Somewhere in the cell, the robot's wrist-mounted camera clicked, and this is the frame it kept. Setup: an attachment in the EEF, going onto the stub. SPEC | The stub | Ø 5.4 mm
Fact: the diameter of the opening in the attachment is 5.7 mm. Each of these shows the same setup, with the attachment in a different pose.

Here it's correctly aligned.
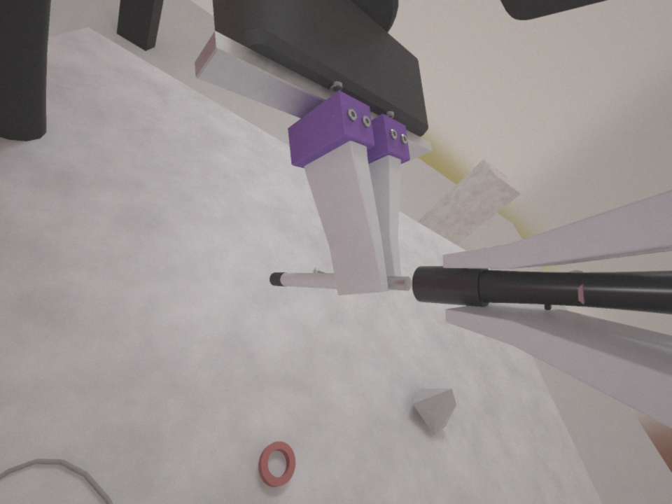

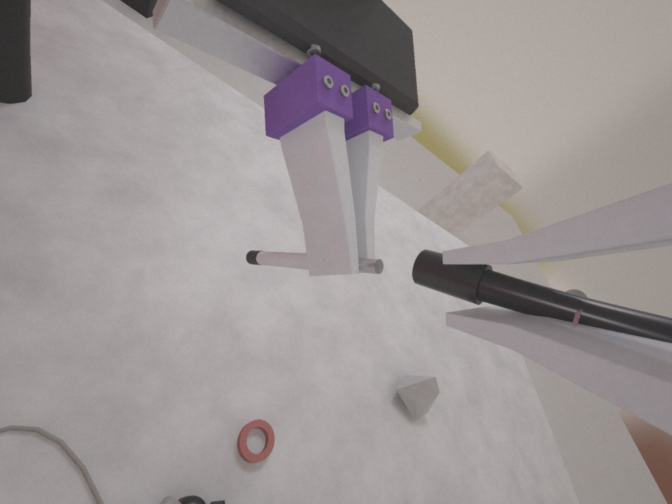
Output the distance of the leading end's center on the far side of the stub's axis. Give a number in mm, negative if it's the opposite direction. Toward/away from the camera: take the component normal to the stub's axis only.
11.2

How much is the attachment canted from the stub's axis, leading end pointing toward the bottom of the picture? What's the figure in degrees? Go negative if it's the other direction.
-12

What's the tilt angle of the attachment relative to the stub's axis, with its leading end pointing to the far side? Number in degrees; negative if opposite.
-1

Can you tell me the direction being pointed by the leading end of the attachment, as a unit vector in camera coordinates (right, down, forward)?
[-0.71, -0.23, 0.67]

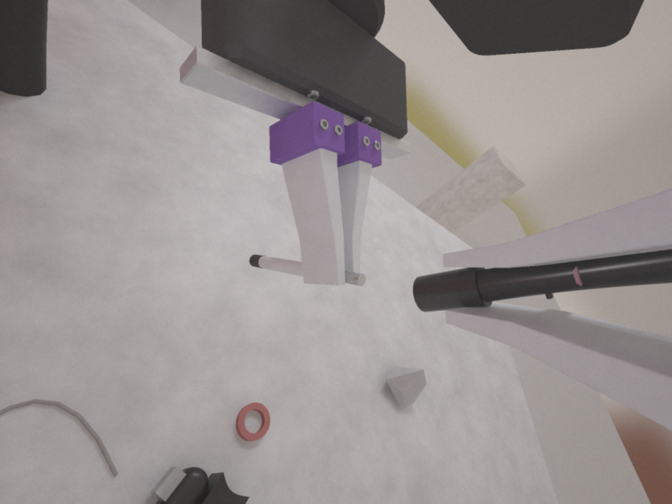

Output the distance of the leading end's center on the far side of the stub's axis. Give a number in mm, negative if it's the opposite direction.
0.5

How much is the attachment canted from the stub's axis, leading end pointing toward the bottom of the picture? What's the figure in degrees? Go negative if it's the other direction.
16

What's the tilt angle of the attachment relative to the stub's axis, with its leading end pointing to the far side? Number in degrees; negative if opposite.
5

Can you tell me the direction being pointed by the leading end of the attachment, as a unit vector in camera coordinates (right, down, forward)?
[-0.68, 0.22, 0.70]

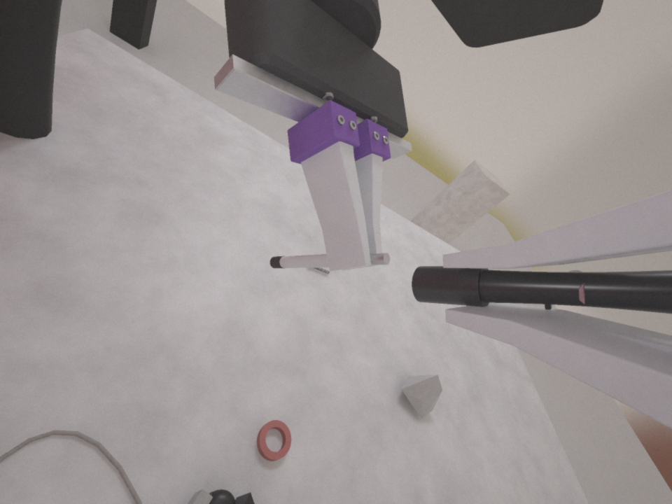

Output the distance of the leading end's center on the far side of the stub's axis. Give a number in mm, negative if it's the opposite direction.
-15.5

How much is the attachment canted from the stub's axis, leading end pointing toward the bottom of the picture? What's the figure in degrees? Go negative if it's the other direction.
0

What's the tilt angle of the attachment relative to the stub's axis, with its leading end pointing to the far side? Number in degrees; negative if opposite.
0

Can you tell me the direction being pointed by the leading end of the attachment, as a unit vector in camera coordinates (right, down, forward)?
[-0.73, 0.04, 0.68]

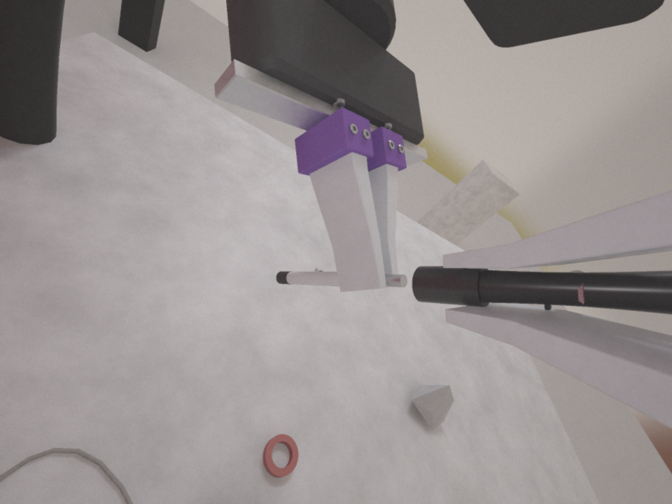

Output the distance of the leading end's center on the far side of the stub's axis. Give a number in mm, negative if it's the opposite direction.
-9.5

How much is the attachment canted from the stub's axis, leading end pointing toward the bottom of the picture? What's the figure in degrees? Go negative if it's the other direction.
0

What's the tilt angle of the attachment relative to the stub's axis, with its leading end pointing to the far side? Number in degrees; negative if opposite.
0

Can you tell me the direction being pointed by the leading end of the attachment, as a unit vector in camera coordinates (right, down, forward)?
[-0.72, 0.04, 0.69]

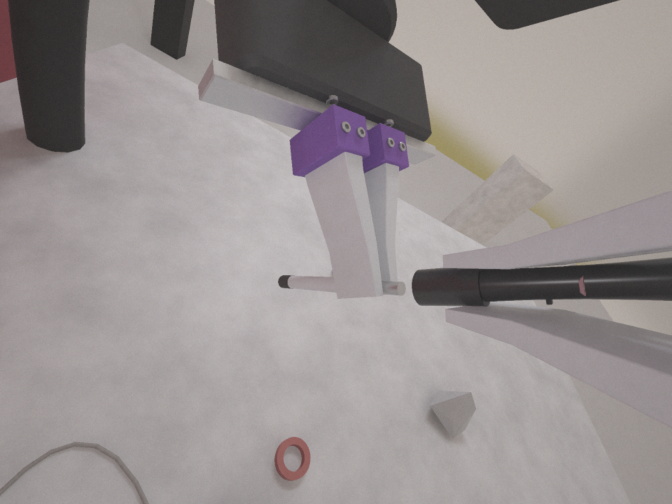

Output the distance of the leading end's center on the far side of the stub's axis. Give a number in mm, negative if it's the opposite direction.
-1.3

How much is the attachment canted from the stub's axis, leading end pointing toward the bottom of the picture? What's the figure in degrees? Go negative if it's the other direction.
5

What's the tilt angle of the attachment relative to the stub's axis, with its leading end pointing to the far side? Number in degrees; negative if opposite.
-6

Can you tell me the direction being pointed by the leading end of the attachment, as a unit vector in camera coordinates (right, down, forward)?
[-0.74, 0.11, 0.66]

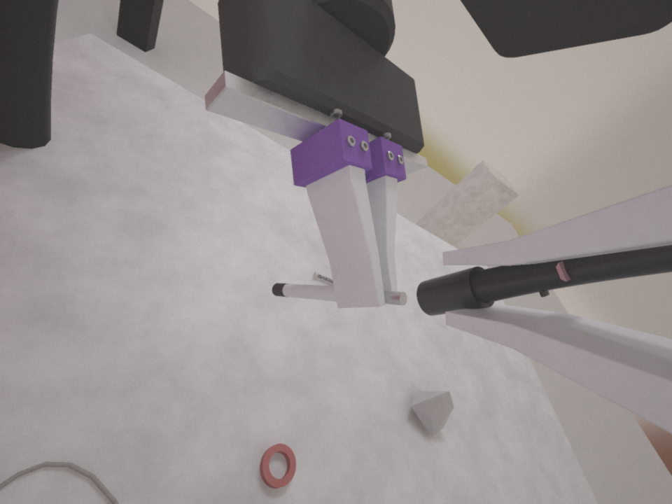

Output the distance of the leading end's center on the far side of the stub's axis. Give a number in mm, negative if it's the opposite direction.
-1.4

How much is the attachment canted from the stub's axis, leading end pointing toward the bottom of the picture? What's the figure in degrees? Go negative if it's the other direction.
12

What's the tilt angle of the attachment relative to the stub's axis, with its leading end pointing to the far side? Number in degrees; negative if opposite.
15

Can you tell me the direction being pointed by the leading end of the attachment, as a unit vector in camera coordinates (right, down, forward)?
[-0.51, 0.29, 0.81]

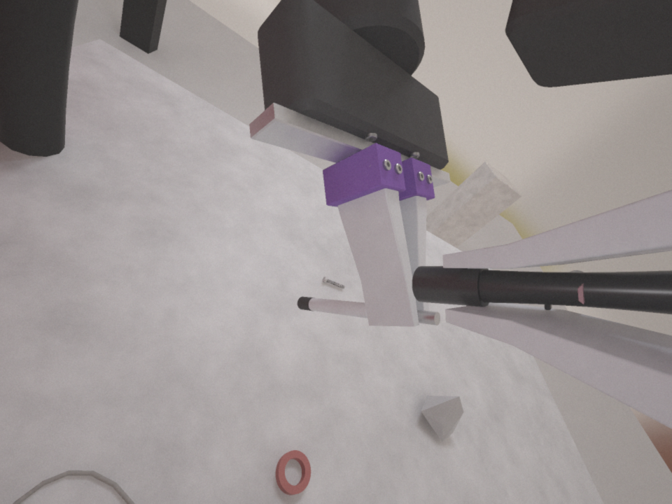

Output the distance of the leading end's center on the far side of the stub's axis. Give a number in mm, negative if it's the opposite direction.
-19.0

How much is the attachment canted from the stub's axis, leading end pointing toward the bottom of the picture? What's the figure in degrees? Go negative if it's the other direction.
0

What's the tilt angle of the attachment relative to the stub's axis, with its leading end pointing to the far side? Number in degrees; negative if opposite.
0

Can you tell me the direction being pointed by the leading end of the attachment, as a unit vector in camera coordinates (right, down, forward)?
[-0.72, 0.04, 0.69]
